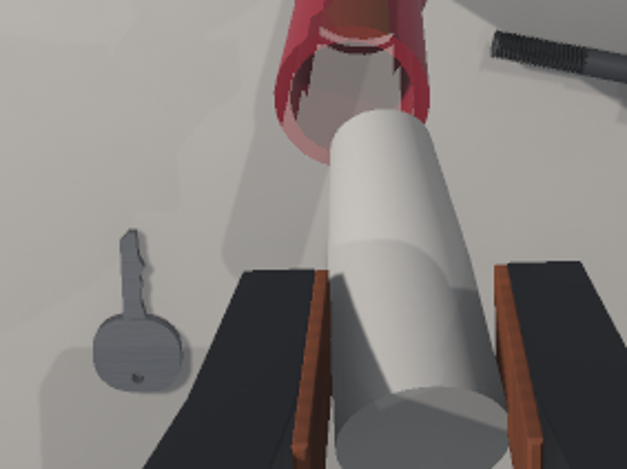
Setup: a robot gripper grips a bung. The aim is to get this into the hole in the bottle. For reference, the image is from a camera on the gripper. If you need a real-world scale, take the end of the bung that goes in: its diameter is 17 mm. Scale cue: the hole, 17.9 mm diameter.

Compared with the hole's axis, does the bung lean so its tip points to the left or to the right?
left
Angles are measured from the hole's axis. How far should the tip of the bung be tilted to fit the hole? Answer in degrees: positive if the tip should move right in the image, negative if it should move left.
+6°
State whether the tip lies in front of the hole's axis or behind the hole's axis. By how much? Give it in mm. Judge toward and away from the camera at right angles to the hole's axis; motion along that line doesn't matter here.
1.4 mm behind
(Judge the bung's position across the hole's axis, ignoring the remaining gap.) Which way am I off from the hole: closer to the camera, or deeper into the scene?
Deeper into the scene.
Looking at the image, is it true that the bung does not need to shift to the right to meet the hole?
Yes
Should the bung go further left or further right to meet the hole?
left
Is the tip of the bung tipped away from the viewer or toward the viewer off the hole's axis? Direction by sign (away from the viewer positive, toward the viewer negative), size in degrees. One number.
-15
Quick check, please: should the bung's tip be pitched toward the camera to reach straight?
No
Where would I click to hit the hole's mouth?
(352, 99)
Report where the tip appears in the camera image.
(381, 148)
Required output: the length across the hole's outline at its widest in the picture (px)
123
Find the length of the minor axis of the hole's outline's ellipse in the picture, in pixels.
113
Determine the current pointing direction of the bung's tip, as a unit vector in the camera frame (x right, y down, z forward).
[-0.09, -0.58, 0.81]
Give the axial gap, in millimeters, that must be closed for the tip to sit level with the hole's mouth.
13.0 mm
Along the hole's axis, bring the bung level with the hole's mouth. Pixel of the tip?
(381, 109)
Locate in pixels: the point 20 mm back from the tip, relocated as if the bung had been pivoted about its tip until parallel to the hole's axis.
(380, 222)
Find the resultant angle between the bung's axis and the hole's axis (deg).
17
